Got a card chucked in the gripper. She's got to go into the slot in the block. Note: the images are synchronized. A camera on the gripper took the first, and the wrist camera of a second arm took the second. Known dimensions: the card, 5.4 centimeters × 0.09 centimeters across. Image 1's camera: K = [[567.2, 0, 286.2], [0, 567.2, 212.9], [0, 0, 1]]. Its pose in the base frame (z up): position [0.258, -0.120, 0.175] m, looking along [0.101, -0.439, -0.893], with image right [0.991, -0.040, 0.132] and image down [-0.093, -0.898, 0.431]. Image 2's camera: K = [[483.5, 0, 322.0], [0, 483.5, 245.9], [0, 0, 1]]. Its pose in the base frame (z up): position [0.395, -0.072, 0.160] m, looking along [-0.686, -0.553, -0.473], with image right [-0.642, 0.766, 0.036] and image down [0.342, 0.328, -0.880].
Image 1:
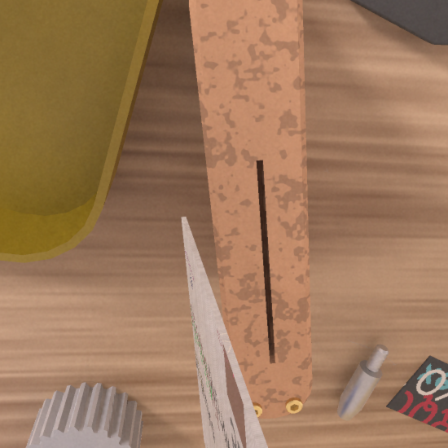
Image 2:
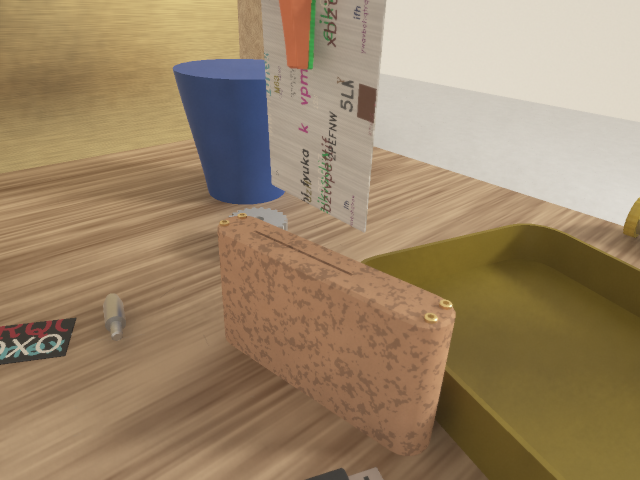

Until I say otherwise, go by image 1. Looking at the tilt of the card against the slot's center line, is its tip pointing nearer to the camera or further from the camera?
further
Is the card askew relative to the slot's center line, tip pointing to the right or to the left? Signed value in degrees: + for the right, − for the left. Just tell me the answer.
-9
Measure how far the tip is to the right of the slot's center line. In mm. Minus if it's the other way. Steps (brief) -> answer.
Tip at (195, 335), slot at (266, 271)
Gap along the axis ≈ 12.7 mm
Pushed straight in, it lands at (196, 301)
Its miss has a component of 73.0 px to the left
Scale that way ≈ 4.34 px/mm
Offset = 73.0 / 4.34 = 16.8 mm
So: -16.8
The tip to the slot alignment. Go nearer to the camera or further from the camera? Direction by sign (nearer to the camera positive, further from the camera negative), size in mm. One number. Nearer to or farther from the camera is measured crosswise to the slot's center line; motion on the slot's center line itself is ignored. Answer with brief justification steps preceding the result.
Image 1: tip at (195, 335), slot at (266, 271)
Image 2: tip at (315, 206), slot at (299, 251)
Let g be the gap along the axis, d the offset away from image 1's camera, and s the offset to the right in image 1
s ≈ -16.8 mm
In image 1 it looks 10.5 mm out along the axis: 0.53 g + 0.84 d + 0.1 s = 10.5
In image 2 it looks 19.2 mm out along the axis: 0.88 g + 0.33 d - 0.35 s = 19.2
Solving: g = 12.7 mm, d = 6.5 mm
So: 6.5
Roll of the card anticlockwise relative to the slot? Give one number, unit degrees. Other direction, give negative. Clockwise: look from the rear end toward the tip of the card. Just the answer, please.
-2
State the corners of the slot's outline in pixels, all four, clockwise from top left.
(256, 164), (263, 163), (275, 360), (269, 360)
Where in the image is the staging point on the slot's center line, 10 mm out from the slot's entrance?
(271, 295)
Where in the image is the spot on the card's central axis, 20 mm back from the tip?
(209, 392)
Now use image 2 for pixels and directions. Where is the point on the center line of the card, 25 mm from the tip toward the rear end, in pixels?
(316, 155)
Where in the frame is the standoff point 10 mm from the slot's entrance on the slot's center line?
(299, 229)
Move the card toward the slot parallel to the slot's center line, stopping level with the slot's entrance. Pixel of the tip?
(314, 233)
